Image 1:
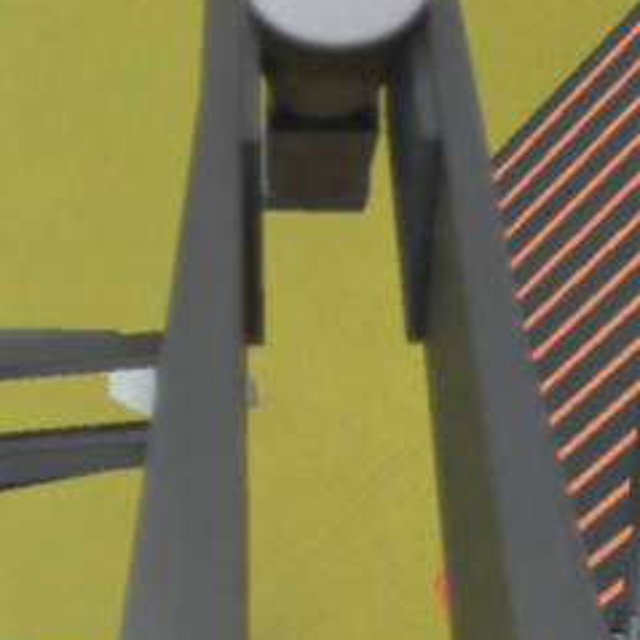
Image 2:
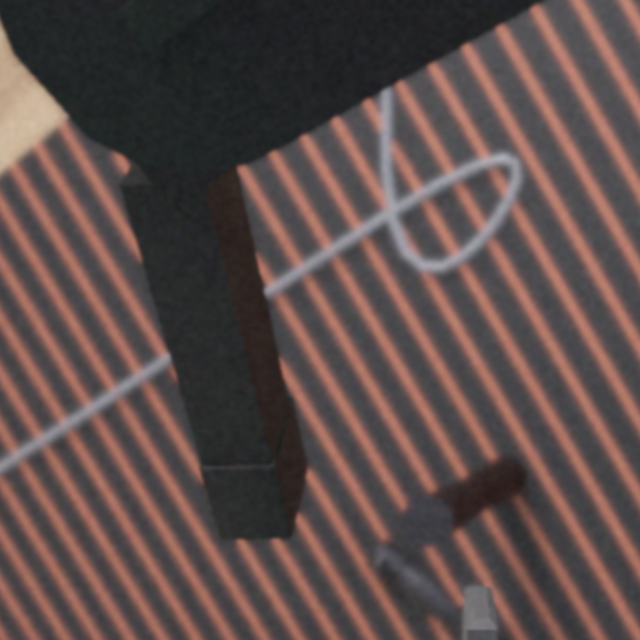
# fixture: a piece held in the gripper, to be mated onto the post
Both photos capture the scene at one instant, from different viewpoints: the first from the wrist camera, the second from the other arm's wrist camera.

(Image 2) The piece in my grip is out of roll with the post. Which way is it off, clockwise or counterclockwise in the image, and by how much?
Clockwise, by 7°.
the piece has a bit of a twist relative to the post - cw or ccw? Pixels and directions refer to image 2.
cw
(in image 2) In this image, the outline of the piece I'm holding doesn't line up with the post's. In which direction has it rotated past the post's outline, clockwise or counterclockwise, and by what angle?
Clockwise, 7°.
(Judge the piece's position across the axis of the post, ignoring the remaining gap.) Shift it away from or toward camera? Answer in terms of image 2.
Toward
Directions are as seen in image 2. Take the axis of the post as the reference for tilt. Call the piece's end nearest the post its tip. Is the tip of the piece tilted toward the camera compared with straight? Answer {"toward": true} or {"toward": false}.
{"toward": false}
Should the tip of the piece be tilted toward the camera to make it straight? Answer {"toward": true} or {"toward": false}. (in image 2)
{"toward": true}
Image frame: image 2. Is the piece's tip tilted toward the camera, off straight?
No.
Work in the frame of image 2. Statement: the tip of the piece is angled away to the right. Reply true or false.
true
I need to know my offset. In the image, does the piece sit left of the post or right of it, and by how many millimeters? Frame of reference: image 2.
Left of it, 20 mm
